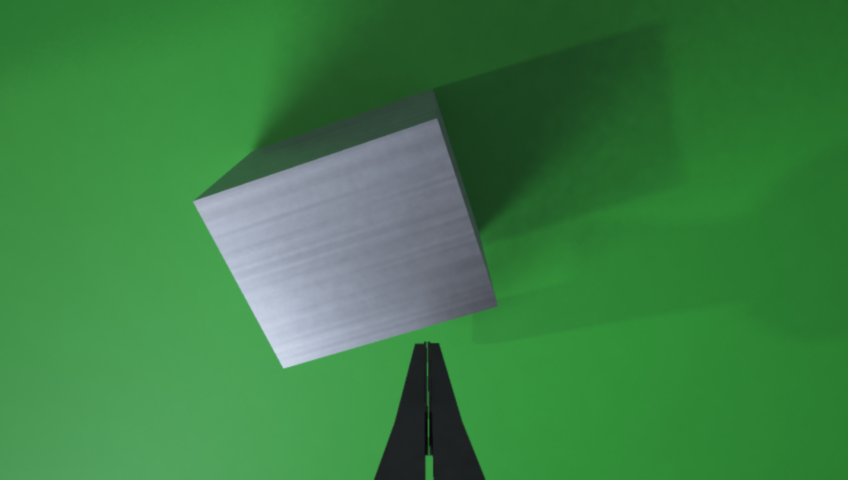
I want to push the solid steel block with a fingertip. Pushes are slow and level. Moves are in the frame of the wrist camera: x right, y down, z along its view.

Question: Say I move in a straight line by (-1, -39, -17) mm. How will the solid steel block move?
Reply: It slides, and turns counterclockwise by about 25° (seen from above).

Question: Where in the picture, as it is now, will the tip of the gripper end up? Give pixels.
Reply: (422, 217)

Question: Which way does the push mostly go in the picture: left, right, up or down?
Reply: up
